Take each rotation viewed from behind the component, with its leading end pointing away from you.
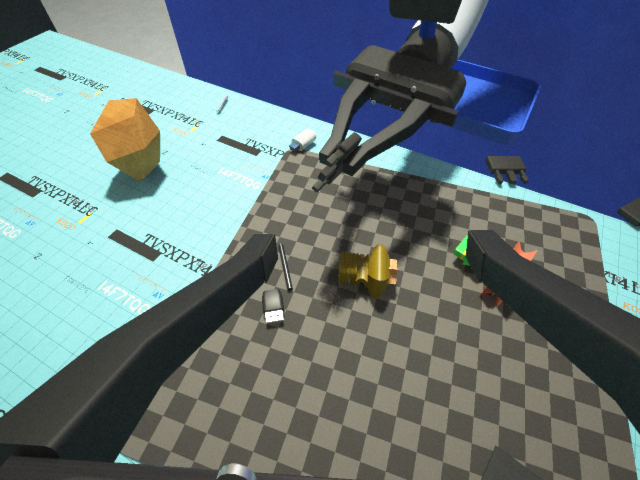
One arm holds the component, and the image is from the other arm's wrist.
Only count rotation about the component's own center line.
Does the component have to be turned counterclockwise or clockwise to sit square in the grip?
clockwise

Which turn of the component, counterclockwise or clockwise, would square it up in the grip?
clockwise
